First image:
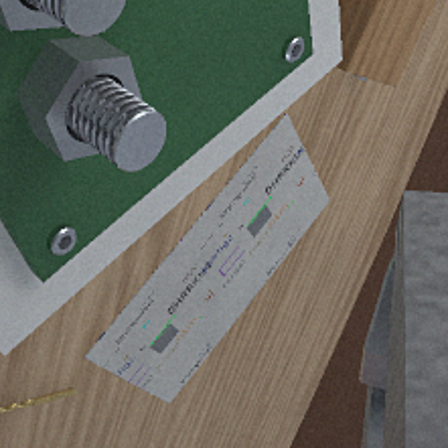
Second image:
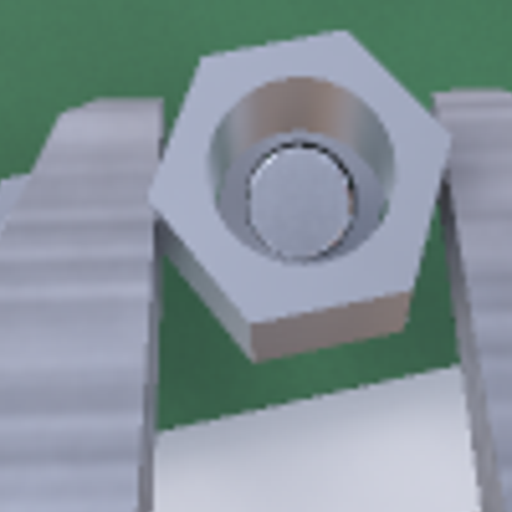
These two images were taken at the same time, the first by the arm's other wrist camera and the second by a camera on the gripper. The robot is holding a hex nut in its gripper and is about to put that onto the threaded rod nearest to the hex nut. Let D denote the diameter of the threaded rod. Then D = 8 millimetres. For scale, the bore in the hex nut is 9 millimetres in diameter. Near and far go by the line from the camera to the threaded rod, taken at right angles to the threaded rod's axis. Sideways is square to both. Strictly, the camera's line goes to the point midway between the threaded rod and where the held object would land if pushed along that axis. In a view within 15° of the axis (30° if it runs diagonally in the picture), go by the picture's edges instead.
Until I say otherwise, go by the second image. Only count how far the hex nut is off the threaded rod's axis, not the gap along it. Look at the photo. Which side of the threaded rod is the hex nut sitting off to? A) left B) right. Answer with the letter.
B
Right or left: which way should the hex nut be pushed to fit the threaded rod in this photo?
It should be pushed to the left.
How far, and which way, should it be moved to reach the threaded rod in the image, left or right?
0.6 mm left
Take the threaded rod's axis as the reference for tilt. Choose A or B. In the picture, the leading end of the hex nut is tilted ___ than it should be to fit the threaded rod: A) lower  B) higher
A
